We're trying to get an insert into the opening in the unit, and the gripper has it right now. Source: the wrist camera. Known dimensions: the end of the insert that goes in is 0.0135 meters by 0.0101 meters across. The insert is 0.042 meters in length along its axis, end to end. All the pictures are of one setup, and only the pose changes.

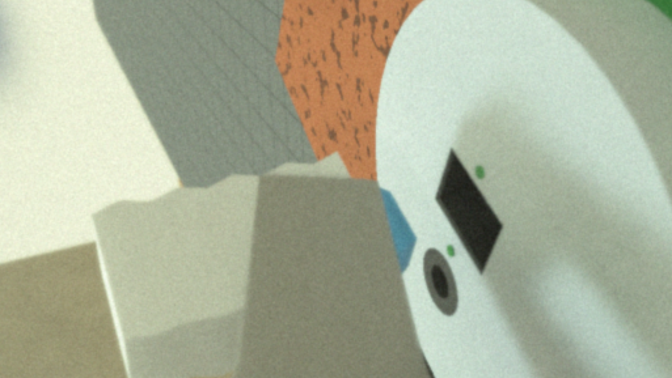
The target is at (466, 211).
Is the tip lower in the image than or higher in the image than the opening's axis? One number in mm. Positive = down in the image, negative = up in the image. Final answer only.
0.0

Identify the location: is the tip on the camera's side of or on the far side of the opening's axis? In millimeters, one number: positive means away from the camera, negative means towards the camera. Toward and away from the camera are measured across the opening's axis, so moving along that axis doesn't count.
0.0

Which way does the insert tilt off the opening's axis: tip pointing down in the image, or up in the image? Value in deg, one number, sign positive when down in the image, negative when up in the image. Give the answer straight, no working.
0

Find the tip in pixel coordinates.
(399, 228)

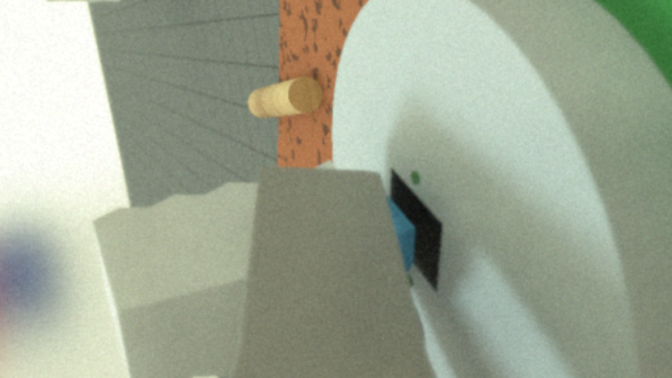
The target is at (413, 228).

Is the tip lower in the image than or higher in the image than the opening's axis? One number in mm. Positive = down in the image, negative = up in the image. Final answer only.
-0.3

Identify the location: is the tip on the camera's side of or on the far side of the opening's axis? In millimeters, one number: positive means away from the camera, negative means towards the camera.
+0.4

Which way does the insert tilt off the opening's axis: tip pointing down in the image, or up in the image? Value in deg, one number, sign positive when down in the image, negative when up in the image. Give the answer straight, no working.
0

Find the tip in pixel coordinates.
(399, 229)

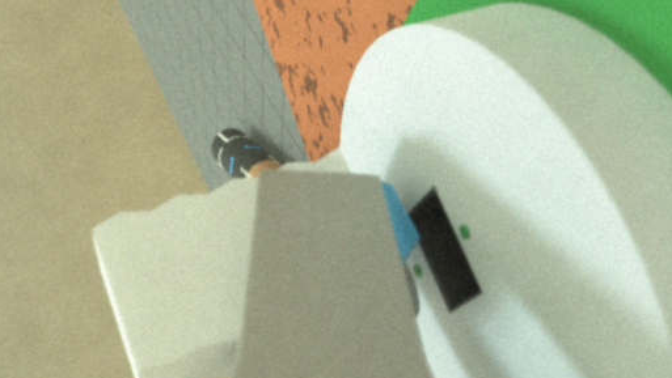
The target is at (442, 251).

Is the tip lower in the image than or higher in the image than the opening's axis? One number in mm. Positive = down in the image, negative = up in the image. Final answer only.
-5.9

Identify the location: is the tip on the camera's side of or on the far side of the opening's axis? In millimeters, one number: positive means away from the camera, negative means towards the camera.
+5.5

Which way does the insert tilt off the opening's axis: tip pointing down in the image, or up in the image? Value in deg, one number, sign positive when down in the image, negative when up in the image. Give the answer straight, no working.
0

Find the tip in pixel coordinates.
(400, 221)

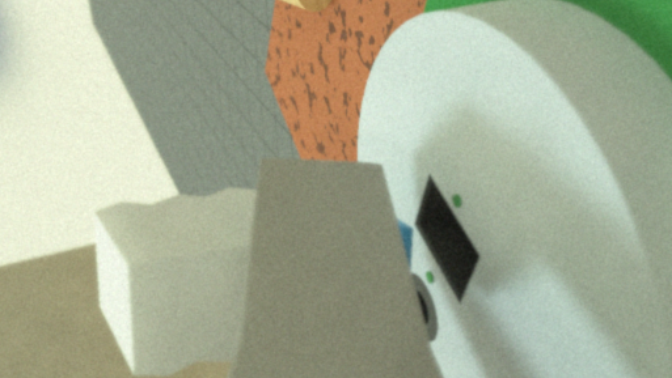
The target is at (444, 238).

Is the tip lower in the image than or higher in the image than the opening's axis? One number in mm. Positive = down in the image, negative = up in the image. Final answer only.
-1.8

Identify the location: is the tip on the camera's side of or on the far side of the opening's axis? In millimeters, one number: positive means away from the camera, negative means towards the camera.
+2.1

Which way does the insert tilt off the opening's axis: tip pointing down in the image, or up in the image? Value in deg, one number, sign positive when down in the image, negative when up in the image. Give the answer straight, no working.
+4

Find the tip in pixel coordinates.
(395, 239)

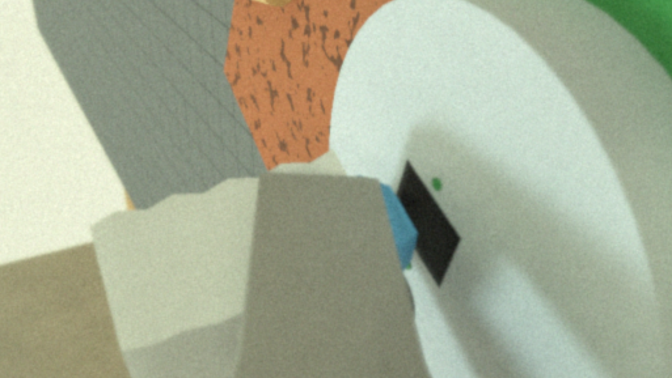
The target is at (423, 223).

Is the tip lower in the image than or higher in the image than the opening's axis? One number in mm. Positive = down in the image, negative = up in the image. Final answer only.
-1.0

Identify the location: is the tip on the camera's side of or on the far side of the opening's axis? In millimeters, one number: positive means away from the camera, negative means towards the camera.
-1.4

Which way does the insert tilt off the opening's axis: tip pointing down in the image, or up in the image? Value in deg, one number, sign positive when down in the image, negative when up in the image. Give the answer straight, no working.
-2

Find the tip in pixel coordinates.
(401, 222)

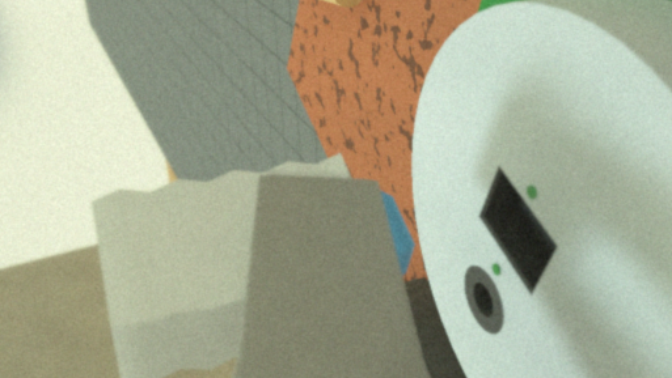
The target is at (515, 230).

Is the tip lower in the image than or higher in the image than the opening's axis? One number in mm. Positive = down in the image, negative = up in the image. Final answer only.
-4.3

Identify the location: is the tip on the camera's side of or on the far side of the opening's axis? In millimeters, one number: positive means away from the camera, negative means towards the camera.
+2.3

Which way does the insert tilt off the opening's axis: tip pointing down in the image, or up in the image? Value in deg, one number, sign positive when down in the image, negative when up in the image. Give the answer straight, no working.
+5

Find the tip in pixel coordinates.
(399, 233)
